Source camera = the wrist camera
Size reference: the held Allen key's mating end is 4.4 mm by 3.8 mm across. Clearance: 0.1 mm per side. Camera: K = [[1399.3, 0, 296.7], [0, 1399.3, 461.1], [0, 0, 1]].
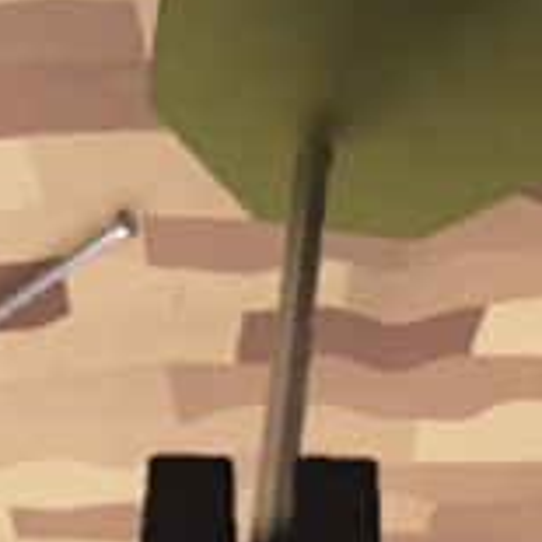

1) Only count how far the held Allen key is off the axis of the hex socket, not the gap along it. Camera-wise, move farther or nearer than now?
Farther

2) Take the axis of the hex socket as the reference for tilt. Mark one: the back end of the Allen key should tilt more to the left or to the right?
right
